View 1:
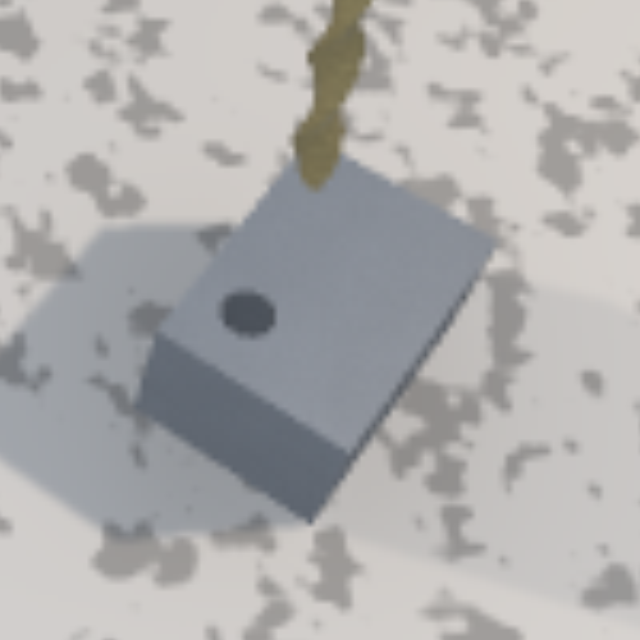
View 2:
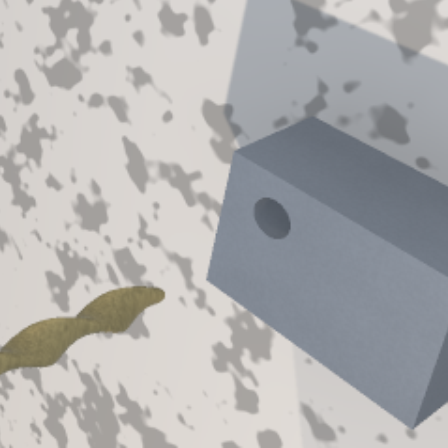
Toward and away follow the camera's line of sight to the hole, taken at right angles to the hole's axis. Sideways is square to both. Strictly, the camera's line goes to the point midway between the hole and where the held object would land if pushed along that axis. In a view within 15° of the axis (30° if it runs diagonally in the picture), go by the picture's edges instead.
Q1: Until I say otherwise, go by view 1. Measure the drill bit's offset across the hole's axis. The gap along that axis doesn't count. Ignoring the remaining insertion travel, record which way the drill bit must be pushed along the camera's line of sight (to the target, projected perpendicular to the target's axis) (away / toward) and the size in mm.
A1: Toward, 2.2 mm
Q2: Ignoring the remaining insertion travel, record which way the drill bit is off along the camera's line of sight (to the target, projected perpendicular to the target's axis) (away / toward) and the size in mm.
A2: Away, 2.2 mm
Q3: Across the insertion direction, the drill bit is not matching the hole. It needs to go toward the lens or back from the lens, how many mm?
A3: Toward the lens, 2.2 mm.
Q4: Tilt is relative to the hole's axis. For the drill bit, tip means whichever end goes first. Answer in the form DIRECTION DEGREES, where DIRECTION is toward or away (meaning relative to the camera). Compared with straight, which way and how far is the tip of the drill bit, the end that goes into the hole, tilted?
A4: toward 2
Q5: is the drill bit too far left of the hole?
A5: no
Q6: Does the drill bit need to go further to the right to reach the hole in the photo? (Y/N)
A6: N
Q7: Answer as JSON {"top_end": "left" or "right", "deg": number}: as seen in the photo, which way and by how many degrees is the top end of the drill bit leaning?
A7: {"top_end": "left", "deg": 5}
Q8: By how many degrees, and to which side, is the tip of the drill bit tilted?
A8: 5° to the right
